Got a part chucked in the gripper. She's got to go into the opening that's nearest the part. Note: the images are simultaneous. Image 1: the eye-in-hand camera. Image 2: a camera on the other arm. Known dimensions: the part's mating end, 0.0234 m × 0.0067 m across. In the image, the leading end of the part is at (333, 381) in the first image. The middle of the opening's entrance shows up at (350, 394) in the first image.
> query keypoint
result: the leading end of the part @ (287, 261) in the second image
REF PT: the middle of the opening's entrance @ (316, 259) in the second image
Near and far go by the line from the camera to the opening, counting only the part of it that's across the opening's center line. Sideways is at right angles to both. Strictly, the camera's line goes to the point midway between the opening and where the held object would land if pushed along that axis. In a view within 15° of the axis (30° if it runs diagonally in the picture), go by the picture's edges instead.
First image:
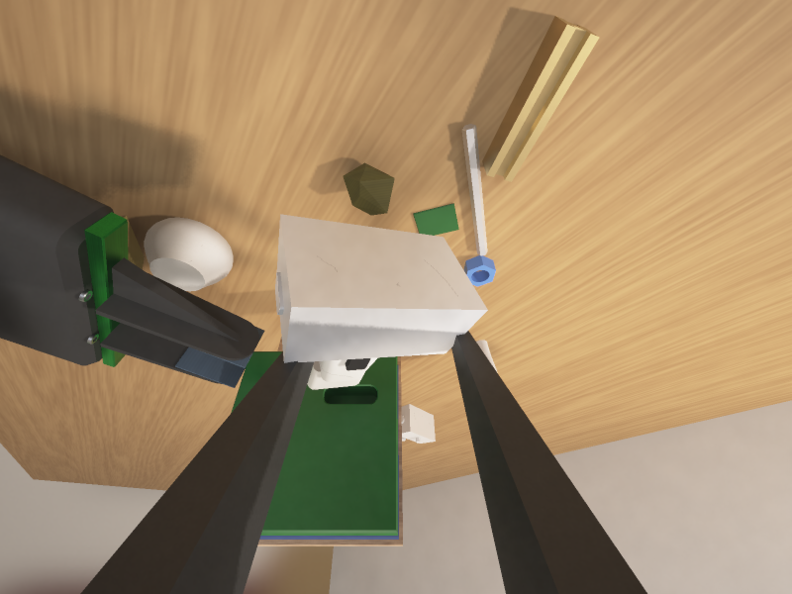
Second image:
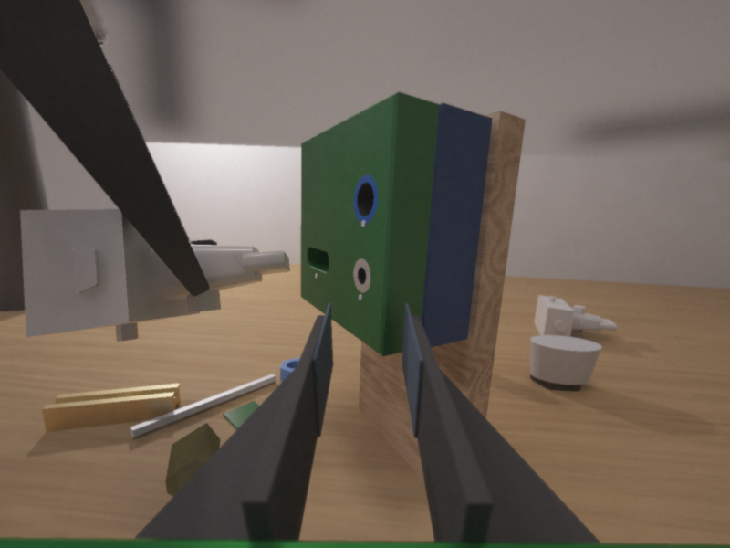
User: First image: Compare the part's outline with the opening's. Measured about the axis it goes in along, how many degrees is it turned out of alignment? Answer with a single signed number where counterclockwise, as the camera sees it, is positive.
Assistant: +17 degrees

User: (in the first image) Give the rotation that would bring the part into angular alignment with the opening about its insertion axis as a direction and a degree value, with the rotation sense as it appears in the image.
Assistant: clockwise 17 deg

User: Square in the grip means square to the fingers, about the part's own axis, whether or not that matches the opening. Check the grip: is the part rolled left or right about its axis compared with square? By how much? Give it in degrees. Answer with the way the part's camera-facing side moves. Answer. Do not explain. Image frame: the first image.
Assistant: Right, 18 deg

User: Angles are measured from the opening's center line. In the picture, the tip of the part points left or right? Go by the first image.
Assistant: left

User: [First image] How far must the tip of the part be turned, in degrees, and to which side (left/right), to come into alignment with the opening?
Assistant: 22 degrees, right

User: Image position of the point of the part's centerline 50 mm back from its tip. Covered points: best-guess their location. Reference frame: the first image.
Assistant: (367, 306)

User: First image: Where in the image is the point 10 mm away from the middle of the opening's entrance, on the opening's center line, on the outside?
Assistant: (348, 385)

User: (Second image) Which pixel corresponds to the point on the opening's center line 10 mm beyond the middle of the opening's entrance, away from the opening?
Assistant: (295, 259)

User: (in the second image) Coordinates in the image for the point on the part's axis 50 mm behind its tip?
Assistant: (153, 274)

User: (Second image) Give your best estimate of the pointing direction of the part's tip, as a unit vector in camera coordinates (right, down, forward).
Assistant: [0.98, -0.10, 0.16]

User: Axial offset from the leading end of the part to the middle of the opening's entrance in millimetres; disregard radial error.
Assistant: 15.2 mm

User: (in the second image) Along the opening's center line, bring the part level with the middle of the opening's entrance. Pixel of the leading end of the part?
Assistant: (321, 260)

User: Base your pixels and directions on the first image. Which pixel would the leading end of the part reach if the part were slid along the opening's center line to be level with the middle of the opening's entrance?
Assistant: (338, 394)

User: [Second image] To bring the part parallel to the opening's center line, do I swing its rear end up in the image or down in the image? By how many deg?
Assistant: Up, 3 deg

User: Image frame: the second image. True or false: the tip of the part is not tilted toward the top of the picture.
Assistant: False

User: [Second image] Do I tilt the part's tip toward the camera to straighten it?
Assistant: No.
